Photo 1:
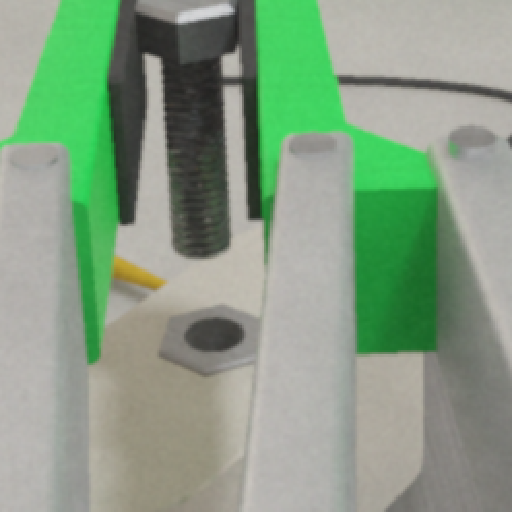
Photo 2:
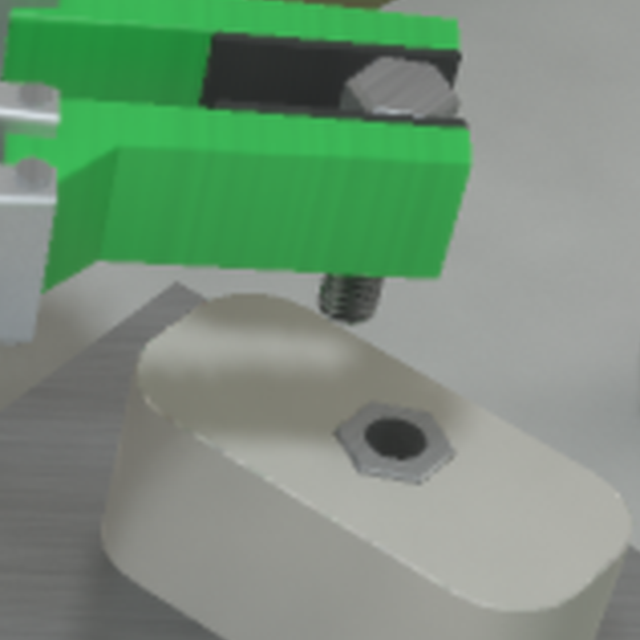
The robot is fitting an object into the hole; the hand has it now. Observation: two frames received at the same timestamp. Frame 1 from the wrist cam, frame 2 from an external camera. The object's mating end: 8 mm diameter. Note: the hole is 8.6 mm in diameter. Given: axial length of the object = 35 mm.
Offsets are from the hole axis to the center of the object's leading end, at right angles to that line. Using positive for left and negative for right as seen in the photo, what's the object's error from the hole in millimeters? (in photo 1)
+1.0 mm

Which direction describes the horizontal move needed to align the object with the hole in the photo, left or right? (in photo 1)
Right

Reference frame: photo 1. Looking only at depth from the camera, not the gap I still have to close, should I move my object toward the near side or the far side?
Toward the far side.

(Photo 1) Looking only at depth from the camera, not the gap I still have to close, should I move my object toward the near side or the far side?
Toward the far side.
